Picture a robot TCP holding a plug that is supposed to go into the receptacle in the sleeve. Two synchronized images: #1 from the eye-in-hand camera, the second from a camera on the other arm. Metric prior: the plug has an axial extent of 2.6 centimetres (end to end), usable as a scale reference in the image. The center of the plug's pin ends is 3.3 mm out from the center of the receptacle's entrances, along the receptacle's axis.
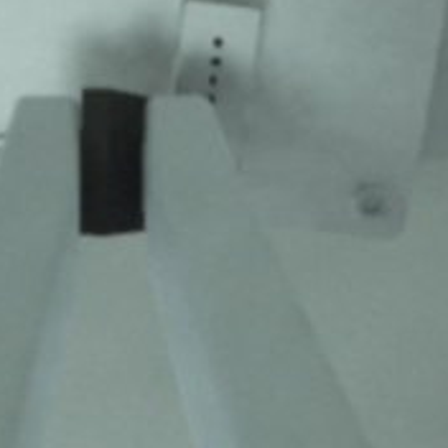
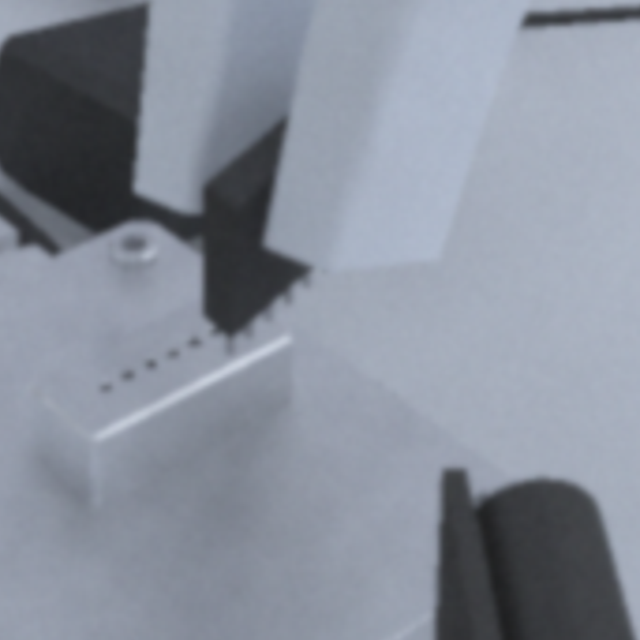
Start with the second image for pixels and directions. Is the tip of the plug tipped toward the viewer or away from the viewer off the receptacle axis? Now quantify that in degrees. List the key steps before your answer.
If it were straight, the plug would be seen about 53° from end-on
It's seen about 32° from end-on
Its back end leans 53 - 32 = 21° toward the viewer, so its tip points away from the viewer
Answer: 21° away

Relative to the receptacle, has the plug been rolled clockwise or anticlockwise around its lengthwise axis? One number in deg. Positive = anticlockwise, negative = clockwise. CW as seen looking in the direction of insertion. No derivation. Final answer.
+7

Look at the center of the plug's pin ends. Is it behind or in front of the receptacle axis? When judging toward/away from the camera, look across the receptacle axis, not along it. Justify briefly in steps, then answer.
Tip at (278, 309), receptacle at (161, 357)
Gap along the axis ≈ 3.3 mm
Pushed straight in, it lands at (278, 337)
Its miss has a component of 16.9 px away from the viewer
Scale that way ≈ 6.72 px/mm
Offset = 16.9 / 6.72 = 2.5 mm
Answer: behind

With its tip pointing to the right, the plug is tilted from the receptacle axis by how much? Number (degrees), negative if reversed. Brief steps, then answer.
Tip at (278, 309)
10 mm back along its center line: (282, 248)
If it were straight, that would be at (278, 217)
The difference has a component of 2.9 px to the right
At about 11.53 px/mm, that's 2.9 / 11.53 = 0.3 mm
Its back end leans asin(0.3 / 10) = 2° that way, so its tip points to the left
Answer: -2
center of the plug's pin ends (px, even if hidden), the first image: (166, 164)
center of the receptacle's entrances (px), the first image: (211, 90)
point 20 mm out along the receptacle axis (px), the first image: (211, 120)
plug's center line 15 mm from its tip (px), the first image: (126, 163)
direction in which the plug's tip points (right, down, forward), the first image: [0.38, 0.04, 0.92]
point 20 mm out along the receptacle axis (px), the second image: (151, 171)
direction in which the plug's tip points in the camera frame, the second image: [0.01, 0.49, 0.87]
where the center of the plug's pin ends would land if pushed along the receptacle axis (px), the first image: (167, 158)
